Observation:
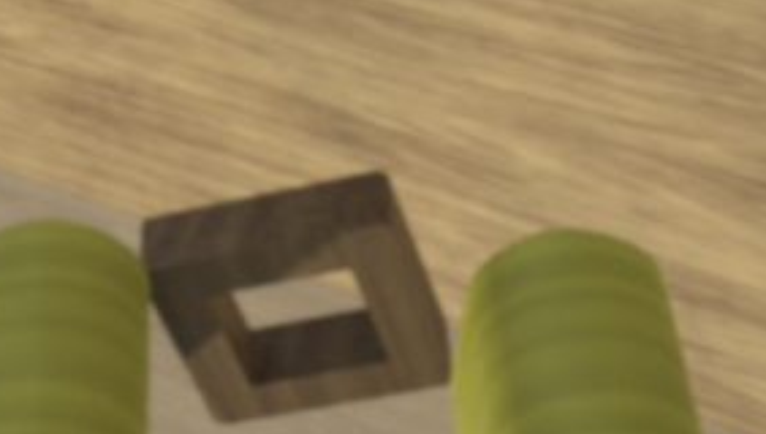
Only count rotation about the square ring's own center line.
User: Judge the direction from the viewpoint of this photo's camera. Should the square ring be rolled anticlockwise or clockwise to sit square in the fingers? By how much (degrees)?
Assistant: clockwise, 19.9°
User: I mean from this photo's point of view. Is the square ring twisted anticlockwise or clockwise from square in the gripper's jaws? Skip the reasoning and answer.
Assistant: anticlockwise
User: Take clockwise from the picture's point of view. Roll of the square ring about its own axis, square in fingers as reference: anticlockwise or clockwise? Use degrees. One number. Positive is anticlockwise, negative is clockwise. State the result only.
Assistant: 19.9
